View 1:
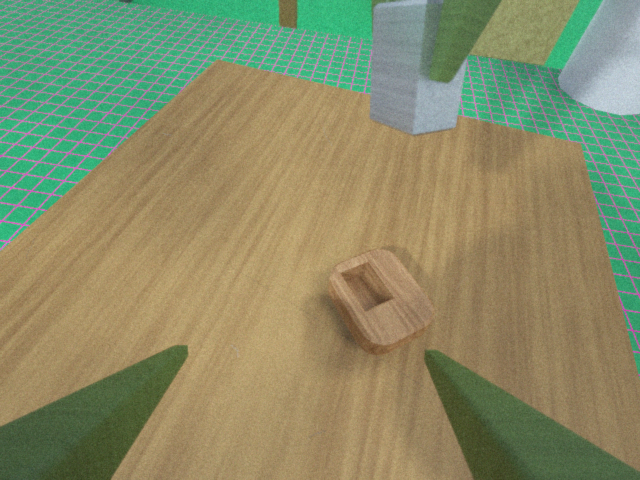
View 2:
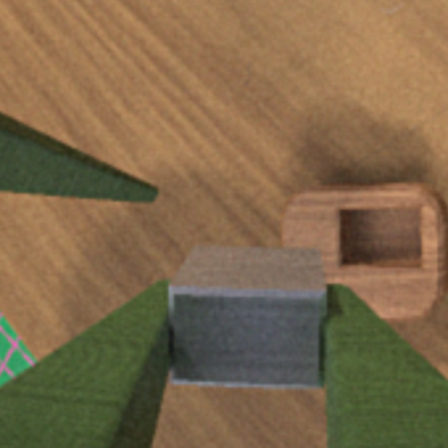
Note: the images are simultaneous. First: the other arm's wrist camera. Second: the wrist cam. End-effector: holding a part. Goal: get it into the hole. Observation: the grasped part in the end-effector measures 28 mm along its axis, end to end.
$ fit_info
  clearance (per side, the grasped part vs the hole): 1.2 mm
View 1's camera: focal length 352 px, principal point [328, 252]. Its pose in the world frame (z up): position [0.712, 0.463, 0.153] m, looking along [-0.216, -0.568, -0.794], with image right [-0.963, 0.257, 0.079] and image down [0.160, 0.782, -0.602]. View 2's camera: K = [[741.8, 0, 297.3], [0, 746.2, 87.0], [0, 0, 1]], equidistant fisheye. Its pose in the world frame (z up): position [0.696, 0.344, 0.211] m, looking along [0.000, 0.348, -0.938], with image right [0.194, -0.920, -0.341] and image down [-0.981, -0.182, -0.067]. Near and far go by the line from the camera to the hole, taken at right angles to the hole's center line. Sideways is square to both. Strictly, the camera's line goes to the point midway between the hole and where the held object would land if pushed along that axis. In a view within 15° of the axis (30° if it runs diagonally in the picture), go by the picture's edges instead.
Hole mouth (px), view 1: [367, 284]
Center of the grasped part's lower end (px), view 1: [409, 125]
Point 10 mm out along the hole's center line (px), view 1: [370, 272]
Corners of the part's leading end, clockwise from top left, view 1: [373, 121], [407, 116], [450, 130], [412, 136]
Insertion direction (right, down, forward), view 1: [-0.08, 0.60, 0.79]
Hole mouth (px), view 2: [379, 238]
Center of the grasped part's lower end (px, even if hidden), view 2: [257, 286]
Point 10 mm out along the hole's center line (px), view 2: [370, 243]
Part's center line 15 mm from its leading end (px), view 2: [252, 312]
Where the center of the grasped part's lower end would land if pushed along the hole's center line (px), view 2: [378, 229]
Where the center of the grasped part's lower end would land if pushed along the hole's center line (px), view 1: [362, 286]

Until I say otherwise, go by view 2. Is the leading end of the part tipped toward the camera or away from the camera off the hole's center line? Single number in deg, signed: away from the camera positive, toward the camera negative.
16

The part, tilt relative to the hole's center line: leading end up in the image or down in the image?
Up

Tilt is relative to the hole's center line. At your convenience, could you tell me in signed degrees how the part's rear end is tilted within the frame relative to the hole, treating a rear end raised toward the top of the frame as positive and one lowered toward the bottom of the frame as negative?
-12°

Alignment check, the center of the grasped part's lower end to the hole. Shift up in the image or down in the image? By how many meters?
0.002 m down

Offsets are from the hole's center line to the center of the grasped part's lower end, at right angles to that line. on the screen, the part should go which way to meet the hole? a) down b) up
a

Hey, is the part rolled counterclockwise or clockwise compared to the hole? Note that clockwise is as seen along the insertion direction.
Clockwise

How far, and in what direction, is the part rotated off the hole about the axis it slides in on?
3 degrees clockwise

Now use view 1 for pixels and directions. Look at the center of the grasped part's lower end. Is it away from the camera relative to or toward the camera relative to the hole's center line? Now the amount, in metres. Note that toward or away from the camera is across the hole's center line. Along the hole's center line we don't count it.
0.002 m toward

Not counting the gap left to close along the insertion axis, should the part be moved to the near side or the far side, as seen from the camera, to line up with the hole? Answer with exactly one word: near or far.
far
